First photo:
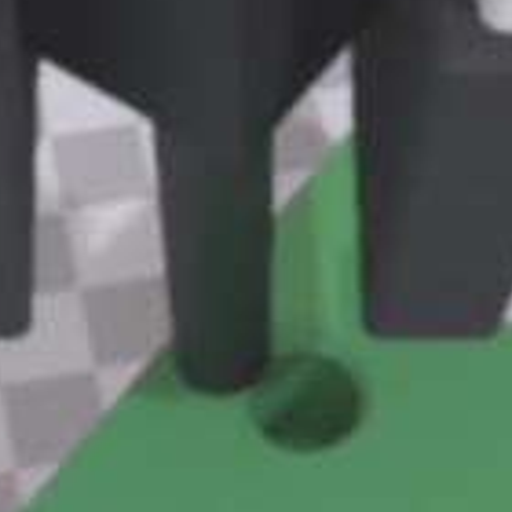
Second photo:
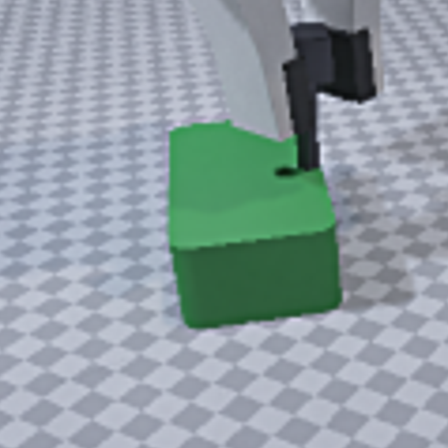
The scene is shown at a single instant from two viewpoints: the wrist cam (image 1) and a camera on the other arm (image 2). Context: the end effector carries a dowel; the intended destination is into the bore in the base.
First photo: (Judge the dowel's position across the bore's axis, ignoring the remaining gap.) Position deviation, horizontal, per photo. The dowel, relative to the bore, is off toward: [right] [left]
Left
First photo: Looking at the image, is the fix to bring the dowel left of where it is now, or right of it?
The fix is to bring it right.
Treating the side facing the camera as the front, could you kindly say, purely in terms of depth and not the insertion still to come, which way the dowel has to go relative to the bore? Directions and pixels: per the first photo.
Toward the front
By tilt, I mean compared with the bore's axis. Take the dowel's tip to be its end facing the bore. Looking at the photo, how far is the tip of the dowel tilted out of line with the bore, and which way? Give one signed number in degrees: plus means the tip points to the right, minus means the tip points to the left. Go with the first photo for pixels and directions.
3°
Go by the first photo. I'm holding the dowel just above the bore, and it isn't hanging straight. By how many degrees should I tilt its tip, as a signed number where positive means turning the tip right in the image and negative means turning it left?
-3°
